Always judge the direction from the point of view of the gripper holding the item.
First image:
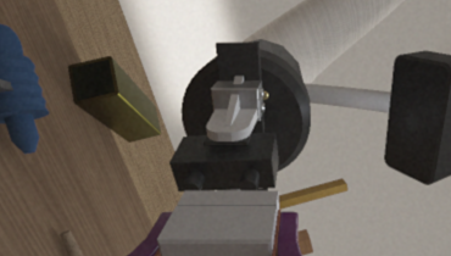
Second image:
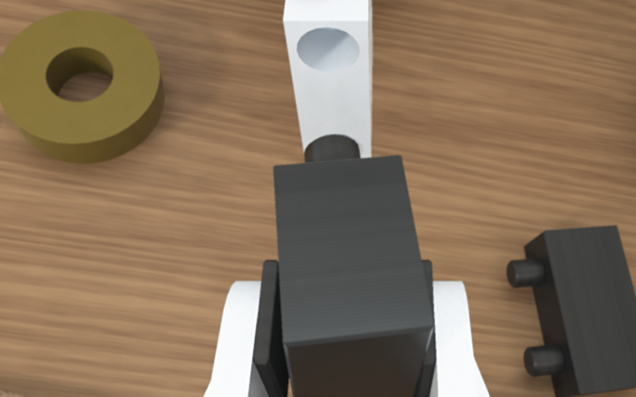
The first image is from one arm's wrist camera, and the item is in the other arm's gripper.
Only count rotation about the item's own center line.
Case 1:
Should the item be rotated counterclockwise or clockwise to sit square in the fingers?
Counterclockwise

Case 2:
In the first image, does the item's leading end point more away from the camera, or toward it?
Toward

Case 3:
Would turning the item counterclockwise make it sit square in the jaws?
Yes
